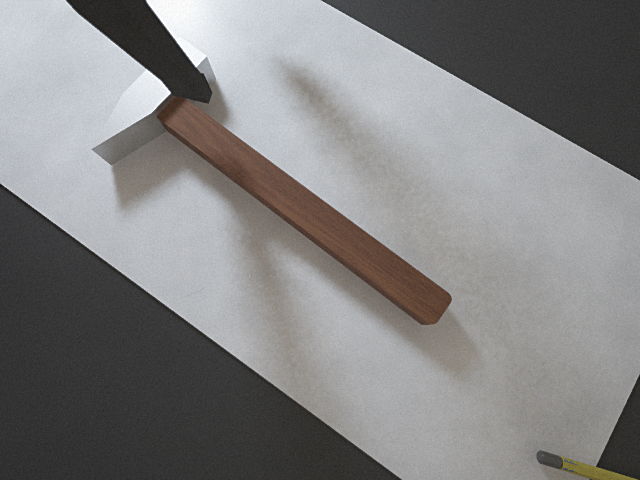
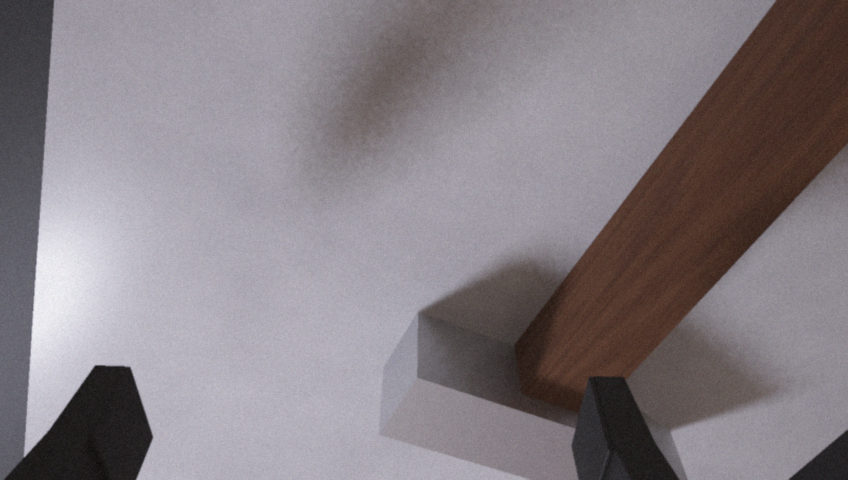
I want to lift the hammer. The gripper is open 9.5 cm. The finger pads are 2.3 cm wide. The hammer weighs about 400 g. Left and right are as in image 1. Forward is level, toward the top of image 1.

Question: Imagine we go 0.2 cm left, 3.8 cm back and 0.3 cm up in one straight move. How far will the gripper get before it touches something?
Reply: All the way
